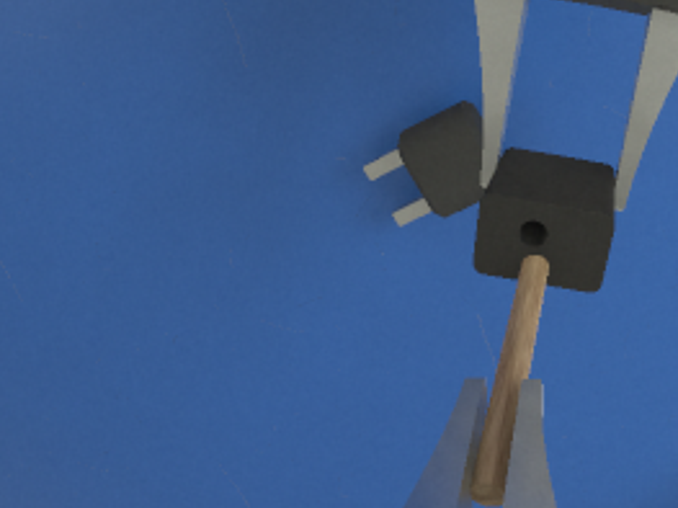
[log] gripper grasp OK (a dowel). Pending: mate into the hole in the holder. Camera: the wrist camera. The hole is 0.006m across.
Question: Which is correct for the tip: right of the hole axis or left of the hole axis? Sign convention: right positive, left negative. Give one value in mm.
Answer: 2
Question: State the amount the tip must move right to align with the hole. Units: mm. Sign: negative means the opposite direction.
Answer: -2
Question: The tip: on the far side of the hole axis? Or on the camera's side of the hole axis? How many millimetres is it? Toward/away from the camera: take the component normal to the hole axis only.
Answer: 7 mm to the far side
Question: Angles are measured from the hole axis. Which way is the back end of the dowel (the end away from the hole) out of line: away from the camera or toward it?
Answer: Away from the camera
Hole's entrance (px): (533, 233)
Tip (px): (535, 266)
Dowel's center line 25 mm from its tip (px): (519, 338)
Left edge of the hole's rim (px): (519, 230)
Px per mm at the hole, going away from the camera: 4.3
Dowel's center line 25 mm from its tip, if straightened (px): (522, 327)
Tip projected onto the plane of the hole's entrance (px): (535, 265)
